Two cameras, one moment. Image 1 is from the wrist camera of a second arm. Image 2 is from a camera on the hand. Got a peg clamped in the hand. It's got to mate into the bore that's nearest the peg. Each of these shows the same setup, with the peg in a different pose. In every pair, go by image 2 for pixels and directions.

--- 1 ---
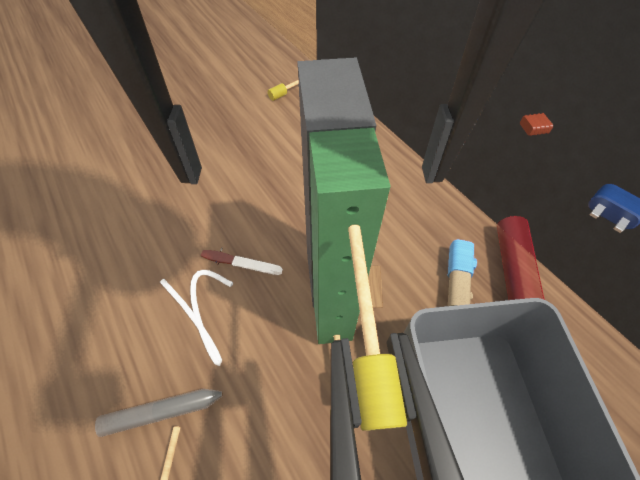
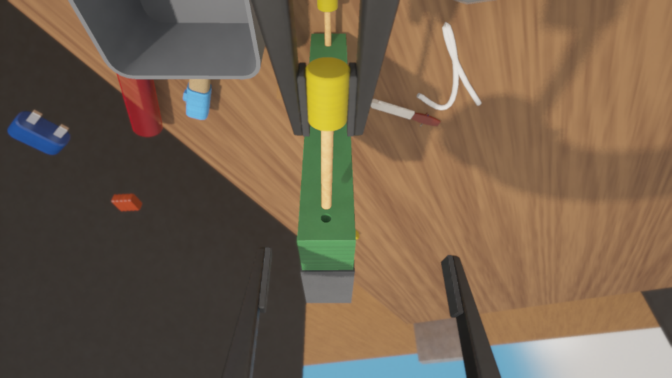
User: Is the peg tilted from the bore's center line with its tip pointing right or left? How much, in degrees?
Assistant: 1.7° left

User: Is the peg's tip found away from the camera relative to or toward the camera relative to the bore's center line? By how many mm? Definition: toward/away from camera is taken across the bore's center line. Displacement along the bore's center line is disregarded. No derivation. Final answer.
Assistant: 3.0 mm away

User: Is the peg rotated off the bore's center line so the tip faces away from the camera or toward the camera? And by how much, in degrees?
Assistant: 4.2° toward
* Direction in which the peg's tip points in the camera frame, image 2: [-0.03, 0.66, 0.75]

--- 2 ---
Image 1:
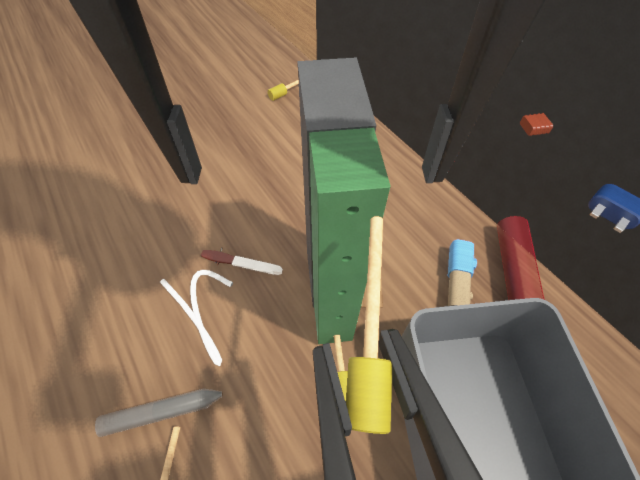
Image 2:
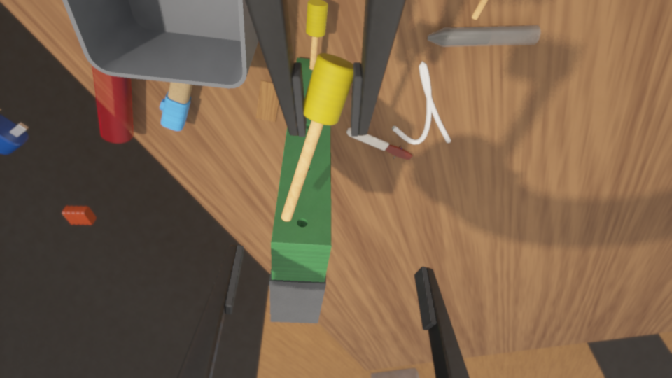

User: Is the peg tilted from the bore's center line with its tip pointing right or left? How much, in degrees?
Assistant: 12.1° left

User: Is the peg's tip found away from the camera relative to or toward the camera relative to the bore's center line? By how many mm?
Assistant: 4.6 mm toward

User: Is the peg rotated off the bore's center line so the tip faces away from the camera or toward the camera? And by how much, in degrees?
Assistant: 11.6° toward
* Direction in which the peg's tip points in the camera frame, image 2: [-0.32, 0.79, 0.52]

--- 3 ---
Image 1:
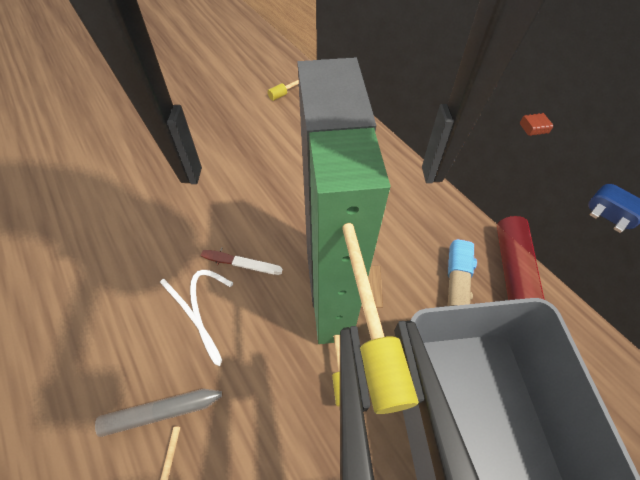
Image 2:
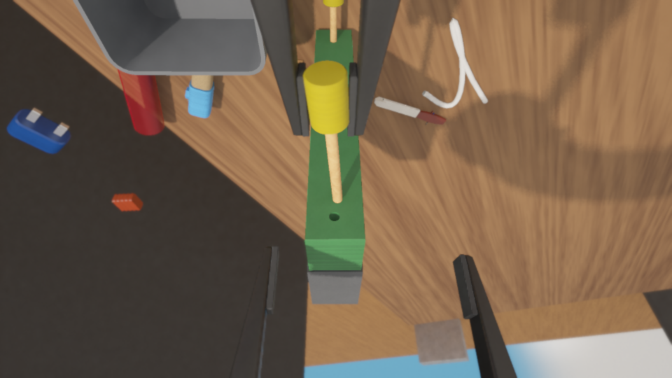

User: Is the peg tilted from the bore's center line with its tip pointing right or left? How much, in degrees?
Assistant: 3.6° right

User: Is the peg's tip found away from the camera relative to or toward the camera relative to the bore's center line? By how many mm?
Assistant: 8.9 mm away

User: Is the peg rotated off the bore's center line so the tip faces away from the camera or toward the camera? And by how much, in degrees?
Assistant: 1.1° away
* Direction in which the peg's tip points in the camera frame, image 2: [0.06, 0.59, 0.81]

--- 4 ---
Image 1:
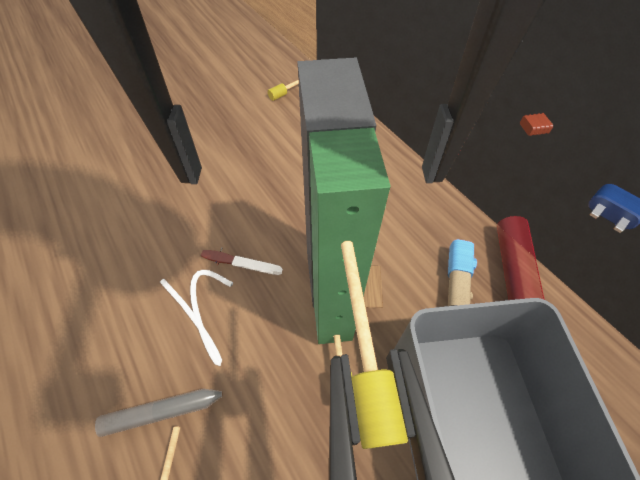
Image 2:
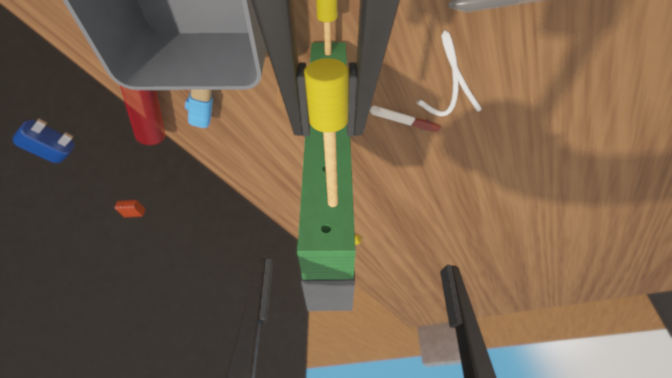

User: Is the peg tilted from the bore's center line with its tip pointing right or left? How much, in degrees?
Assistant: 0.8° right

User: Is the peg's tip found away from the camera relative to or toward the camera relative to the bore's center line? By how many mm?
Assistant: 7.3 mm away

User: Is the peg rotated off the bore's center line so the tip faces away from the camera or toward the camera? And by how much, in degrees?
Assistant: 2.1° toward
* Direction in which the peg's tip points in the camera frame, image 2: [0.02, 0.63, 0.77]
